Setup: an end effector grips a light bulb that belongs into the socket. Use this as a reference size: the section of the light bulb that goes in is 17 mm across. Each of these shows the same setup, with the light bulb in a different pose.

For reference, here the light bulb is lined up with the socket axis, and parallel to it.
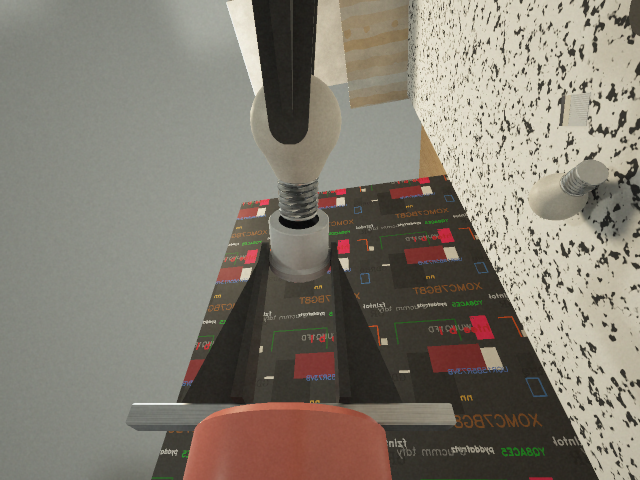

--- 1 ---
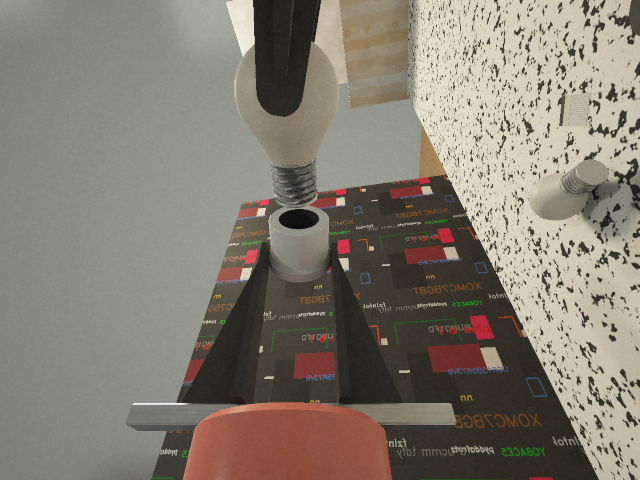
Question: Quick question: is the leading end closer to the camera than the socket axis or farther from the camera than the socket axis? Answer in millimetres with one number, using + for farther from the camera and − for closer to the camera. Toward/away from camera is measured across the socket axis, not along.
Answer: -7.8
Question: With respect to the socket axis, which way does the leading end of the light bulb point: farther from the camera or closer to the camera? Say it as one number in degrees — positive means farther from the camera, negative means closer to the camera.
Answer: 3

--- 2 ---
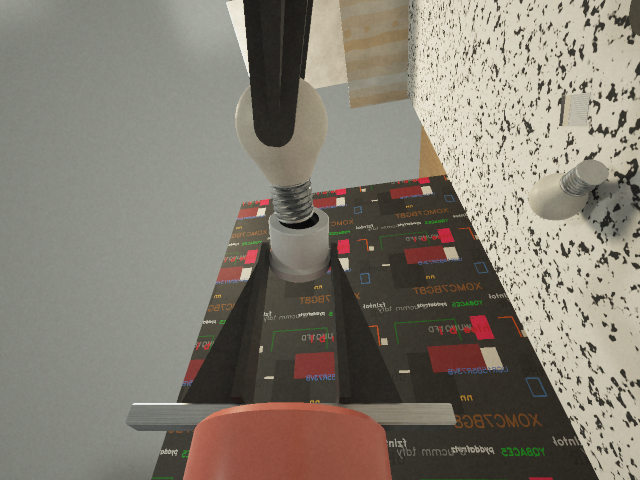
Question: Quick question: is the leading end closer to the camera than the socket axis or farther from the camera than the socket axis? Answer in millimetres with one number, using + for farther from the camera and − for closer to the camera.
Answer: -1.4
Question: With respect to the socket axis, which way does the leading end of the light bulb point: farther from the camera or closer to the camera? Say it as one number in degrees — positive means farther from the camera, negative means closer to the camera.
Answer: 0

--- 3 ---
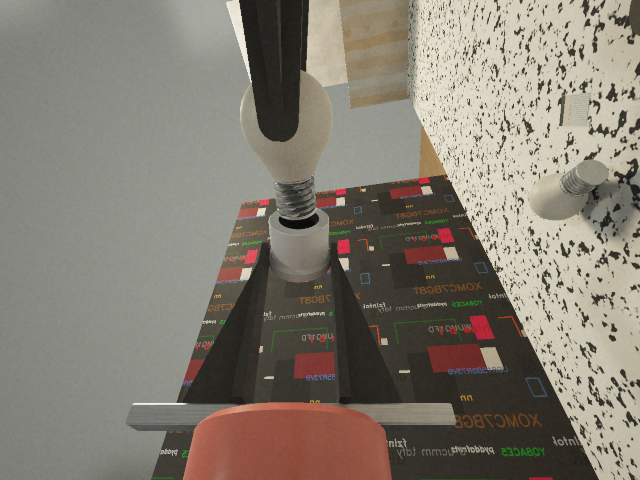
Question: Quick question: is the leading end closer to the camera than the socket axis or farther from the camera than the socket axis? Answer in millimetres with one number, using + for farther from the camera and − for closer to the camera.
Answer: -1.6
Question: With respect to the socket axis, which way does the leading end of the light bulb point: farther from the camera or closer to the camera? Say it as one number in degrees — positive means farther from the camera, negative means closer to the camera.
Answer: 0

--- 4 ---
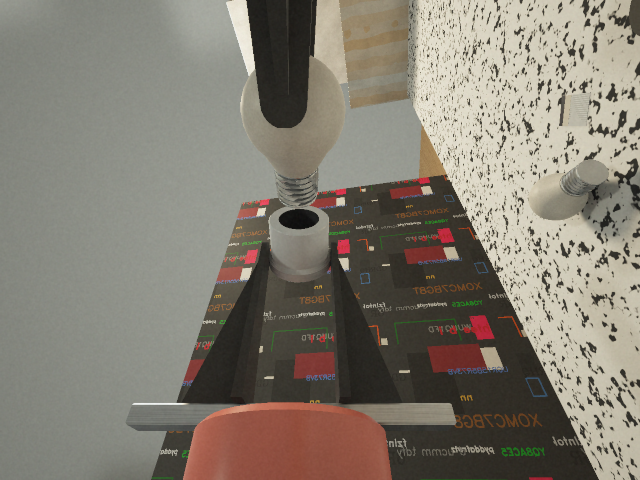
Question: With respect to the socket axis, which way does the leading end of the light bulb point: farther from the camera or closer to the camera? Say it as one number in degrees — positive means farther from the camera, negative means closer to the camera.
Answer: 20

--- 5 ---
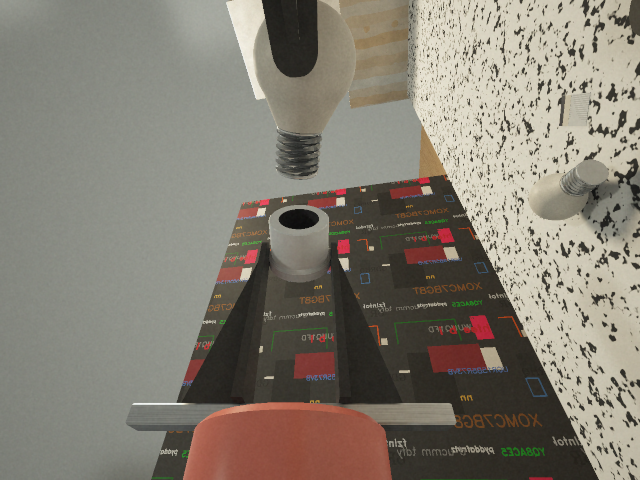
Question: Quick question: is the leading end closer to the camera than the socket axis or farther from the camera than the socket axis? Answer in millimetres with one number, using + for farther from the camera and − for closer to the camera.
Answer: -2.3
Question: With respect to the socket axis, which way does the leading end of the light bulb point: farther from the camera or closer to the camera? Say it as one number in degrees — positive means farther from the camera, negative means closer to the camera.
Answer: 1
